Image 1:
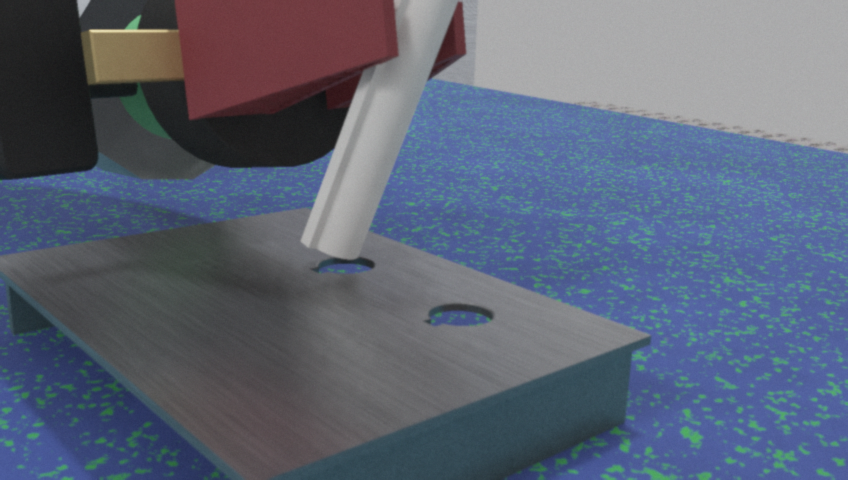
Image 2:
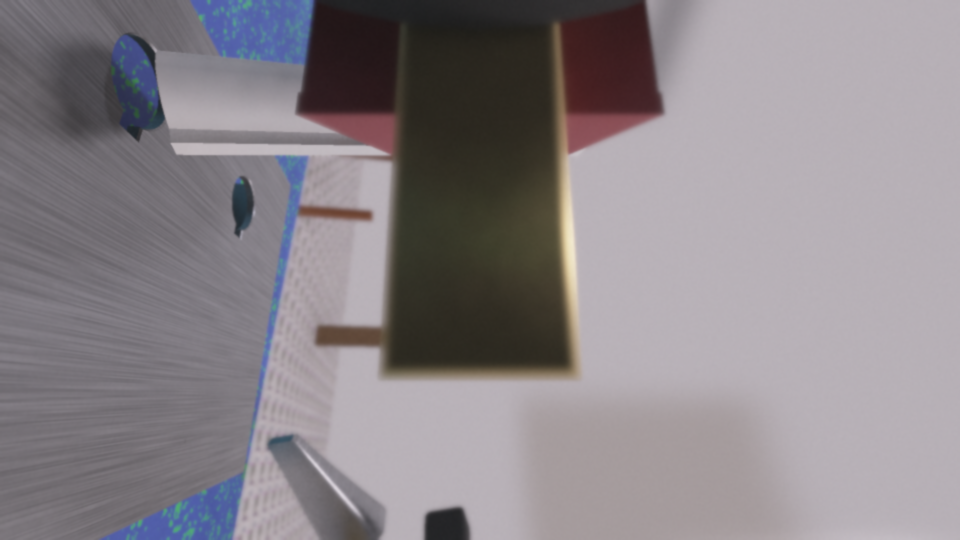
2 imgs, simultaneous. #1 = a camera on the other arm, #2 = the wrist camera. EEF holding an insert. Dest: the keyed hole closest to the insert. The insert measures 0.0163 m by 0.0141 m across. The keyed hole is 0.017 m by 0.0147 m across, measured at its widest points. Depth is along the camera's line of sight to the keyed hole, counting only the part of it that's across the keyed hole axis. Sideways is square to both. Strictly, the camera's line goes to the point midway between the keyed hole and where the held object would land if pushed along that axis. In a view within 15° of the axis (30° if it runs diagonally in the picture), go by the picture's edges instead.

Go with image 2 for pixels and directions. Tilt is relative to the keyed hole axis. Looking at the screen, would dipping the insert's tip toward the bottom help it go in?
No

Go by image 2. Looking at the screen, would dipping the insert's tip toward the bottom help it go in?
No

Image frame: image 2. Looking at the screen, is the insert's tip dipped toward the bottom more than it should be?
Yes

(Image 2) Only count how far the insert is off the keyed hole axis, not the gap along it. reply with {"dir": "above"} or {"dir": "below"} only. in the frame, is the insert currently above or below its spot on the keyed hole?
{"dir": "below"}

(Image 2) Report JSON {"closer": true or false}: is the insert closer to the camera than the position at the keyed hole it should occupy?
{"closer": true}

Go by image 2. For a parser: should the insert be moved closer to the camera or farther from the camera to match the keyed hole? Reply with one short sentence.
It should be moved farther from the camera.

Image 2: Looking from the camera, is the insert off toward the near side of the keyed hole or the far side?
Near side

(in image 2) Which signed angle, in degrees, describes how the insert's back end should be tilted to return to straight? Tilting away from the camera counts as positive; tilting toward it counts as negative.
-19°

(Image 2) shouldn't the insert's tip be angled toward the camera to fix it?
no
